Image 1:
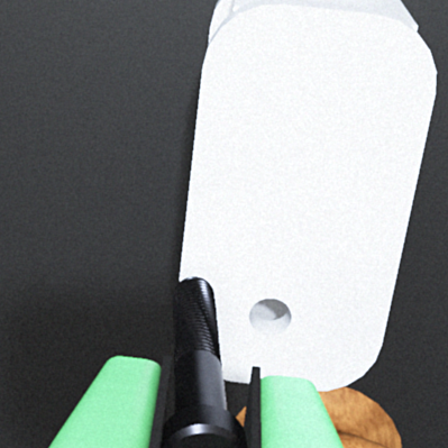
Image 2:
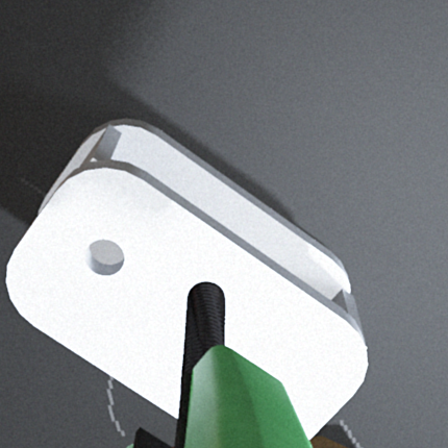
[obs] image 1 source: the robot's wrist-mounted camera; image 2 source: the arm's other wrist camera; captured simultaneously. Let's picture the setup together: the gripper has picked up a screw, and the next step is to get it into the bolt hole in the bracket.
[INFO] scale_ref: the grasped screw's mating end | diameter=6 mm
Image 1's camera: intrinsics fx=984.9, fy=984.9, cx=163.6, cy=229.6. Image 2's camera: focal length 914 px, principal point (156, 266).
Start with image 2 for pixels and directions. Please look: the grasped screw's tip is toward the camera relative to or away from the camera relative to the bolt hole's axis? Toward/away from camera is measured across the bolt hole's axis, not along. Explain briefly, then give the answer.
Image 2: tip at (206, 296), bolt hole at (104, 257)
Image 1: tip at (193, 294), bolt hole at (270, 316)
Let g be the gap along the axis, d the offset away from image 2's camera, and s the offset to the right in image 2
s ≈ 17.3 mm
In image 2 it looks 0.7 mm out along the axis: 0.42 g + 0.9 d - 0.12 s = 0.7
In image 1 it looks -3.4 mm out along the axis: 0.49 g - 0.23 d - 0.84 s = -3.4
Solving: g = 19.8 mm, d = -6.2 mm
Final answer: Toward
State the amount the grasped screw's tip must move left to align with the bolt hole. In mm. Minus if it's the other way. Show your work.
Tip at (206, 296), bolt hole at (104, 257)
Gap along the axis ≈ 20.0 mm
Pushed straight in, it lands at (210, 245)
Its miss has a component of 100.8 px right
Scale that way ≈ 5.83 px/mm
Offset = 100.8 / 5.83 = 17.3 mm
Final answer: 17.3
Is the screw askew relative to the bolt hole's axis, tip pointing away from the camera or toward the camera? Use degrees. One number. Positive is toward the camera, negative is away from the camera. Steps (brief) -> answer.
If it were straight, the screw would be seen about 26° from end-on
It's seen about 32° from end-on
Its rear end leans 32 - 26 = 6° away from the camera, so its tip points toward the camera
Final answer: 6
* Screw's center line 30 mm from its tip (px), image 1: (200, 404)
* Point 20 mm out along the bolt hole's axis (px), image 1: (272, 383)
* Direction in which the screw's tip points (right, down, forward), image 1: [0.00, -0.35, 0.94]
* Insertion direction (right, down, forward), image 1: [0.08, -0.41, 0.91]
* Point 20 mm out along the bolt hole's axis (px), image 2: (87, 309)
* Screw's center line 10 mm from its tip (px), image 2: (204, 334)
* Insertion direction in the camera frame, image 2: [0.08, -0.41, 0.91]
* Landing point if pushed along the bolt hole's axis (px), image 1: (200, 235)
